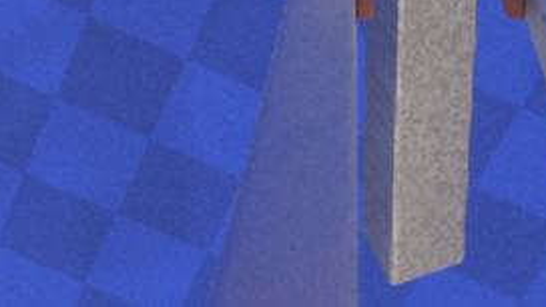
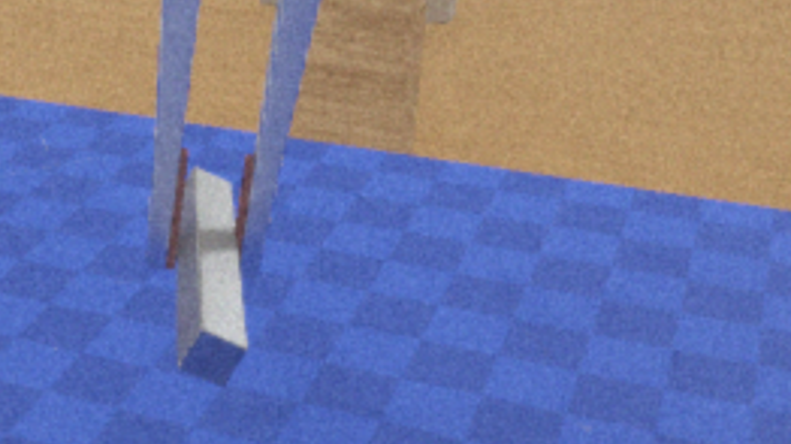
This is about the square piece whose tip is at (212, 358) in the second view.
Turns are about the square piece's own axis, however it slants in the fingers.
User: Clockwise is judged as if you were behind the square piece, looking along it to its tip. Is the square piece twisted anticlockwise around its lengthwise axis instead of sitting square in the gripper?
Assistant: yes
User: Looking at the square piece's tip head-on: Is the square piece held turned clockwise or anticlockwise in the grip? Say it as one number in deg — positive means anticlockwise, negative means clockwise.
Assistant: -21
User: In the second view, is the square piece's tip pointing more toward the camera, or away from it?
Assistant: toward
